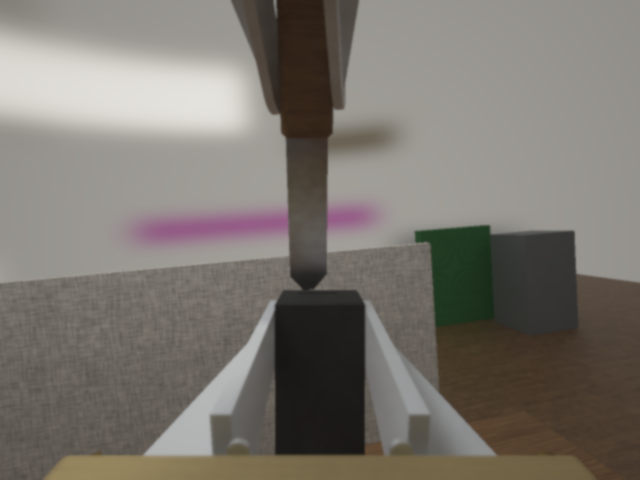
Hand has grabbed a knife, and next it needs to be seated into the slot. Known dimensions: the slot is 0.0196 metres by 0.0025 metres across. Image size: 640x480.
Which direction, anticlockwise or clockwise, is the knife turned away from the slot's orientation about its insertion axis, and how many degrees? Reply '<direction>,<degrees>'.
anticlockwise,10

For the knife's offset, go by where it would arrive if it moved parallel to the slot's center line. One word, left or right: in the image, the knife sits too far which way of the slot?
left

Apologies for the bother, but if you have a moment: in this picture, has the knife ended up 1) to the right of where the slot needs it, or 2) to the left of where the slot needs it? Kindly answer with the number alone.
2

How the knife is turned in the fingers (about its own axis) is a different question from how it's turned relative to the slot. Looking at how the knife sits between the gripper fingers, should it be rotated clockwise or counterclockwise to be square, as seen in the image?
Clockwise

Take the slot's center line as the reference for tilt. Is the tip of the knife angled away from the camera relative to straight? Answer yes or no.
yes

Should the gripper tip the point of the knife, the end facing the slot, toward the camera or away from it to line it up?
Toward the camera
